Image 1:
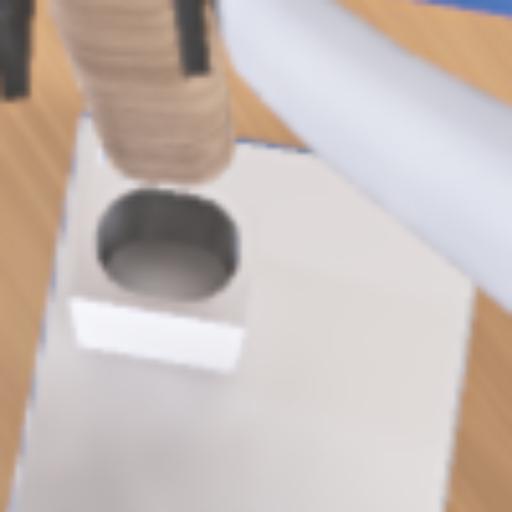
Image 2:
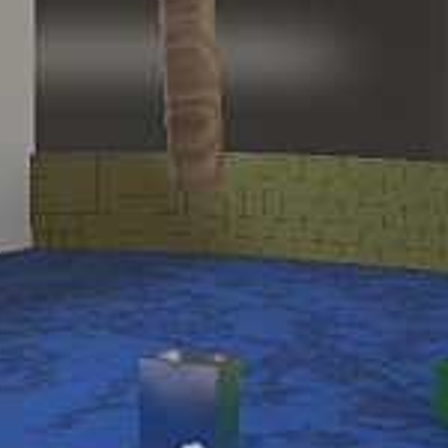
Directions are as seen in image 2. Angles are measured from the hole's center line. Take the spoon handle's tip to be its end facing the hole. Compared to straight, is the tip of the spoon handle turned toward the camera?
Yes
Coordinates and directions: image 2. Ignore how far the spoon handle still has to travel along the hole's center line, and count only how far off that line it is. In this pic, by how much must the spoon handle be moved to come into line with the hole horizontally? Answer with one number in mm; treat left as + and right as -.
+1 mm
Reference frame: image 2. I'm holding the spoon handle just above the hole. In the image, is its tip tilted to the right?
Yes
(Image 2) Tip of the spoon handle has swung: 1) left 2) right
2
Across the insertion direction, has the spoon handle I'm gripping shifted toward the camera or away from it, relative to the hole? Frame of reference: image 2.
It has shifted away from the camera.
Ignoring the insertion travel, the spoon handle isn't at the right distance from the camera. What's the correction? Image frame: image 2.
Bring it closer to the camera.
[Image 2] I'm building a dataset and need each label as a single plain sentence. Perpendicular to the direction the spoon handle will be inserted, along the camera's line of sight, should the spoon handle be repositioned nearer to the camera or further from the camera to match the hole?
It should be repositioned nearer to the camera.
